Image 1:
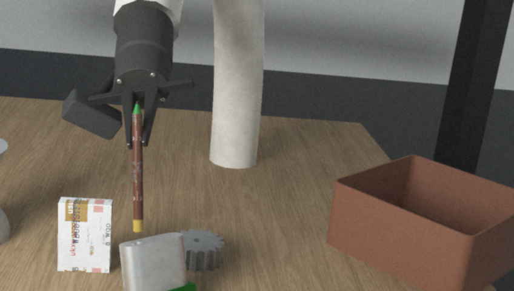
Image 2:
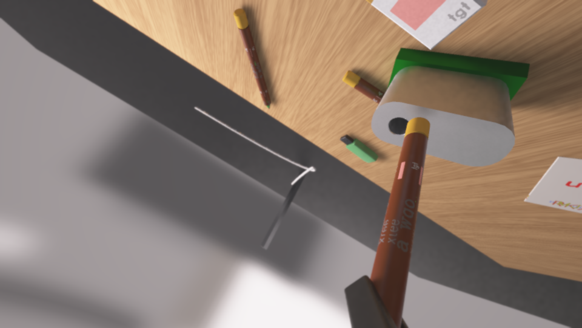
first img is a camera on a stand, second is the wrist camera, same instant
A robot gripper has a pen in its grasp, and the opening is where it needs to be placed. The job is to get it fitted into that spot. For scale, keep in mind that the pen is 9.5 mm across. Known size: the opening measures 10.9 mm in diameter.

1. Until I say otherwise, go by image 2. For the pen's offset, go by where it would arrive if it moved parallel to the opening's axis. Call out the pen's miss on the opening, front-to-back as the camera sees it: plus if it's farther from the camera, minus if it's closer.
-9 mm
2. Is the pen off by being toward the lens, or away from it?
Toward the lens, 9 mm.
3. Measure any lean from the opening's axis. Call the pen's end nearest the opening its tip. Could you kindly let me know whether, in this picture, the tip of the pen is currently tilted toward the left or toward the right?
The tip is tilted toward the left.
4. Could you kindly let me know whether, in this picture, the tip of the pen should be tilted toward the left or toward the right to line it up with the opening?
The tip should be tilted toward the right.
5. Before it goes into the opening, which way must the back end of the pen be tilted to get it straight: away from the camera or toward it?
The back end must be tilted 4° toward the camera.
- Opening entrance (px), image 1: [136, 243]
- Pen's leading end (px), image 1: [138, 231]
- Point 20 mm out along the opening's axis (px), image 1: [133, 221]
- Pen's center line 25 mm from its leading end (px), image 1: [138, 205]
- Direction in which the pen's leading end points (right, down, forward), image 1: [0.00, 1.00, 0.08]
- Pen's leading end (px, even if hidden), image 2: [418, 124]
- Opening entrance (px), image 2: [399, 126]
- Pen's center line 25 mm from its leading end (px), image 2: [411, 160]
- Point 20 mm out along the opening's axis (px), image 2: [389, 149]
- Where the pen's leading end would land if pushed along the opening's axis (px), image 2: [421, 115]
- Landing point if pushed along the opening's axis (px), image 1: [139, 240]
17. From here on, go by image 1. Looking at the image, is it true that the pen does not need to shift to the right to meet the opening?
Yes
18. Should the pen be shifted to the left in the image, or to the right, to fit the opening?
It should be shifted to the left.
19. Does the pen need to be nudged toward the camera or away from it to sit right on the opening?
Toward it
